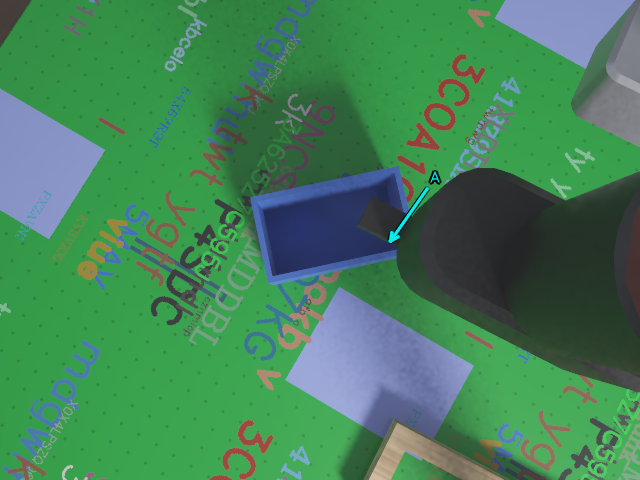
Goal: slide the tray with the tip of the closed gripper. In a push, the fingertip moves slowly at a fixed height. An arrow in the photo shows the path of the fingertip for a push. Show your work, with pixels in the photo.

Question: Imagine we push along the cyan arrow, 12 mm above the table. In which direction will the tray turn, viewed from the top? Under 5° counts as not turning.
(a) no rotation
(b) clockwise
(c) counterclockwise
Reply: Center of mass: (332, 229)
Path: (427, 188) to (390, 241)
Looking along the push, its line passes 41 mm left of the center of mass.
Pushing on the left turns it clockwise.
Answer: b
